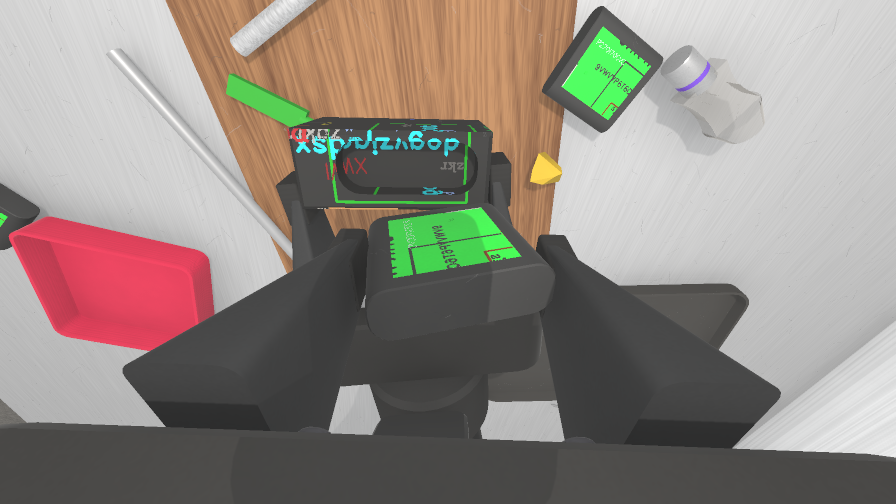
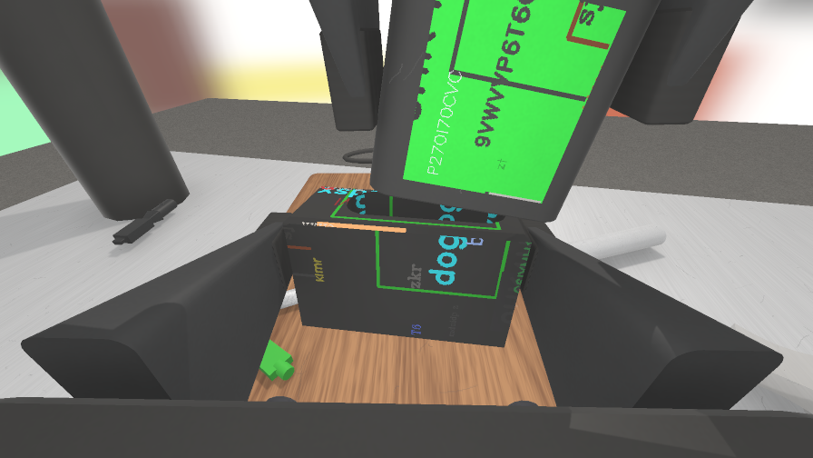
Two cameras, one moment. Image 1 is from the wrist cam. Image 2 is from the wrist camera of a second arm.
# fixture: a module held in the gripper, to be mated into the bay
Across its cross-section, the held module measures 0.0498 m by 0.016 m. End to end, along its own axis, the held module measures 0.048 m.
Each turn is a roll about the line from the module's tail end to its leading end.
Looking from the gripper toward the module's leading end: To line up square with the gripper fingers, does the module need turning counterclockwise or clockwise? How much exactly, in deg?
clockwise, 6 degrees
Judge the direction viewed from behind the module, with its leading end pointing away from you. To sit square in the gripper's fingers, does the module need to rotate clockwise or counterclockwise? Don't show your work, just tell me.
clockwise
